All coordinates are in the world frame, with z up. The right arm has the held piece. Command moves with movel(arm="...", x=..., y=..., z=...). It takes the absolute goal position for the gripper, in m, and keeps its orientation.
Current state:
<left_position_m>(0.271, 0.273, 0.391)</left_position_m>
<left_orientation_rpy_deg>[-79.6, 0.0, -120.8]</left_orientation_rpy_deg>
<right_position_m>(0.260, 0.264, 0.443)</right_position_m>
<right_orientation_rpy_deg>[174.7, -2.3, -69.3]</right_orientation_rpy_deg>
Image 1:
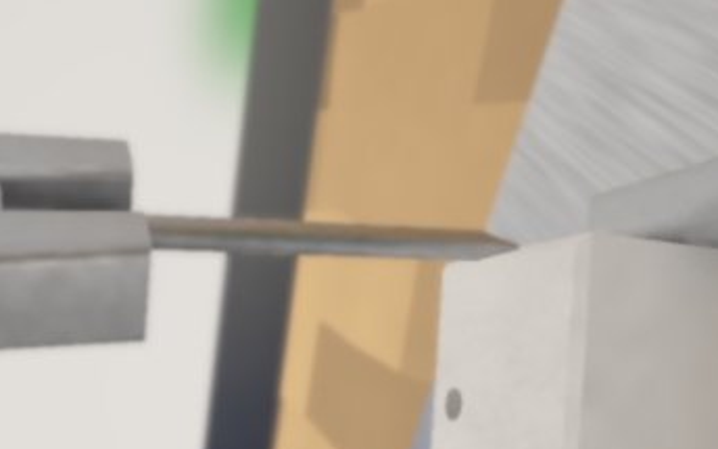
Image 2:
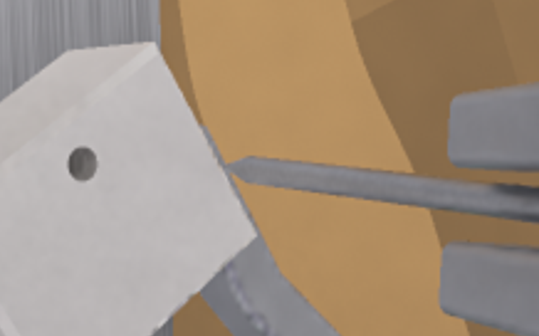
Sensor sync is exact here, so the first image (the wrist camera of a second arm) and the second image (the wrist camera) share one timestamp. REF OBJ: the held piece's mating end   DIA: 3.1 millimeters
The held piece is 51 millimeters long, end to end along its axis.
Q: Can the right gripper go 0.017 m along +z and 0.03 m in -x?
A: movel(arm="right", x=0.230, y=0.264, z=0.460)
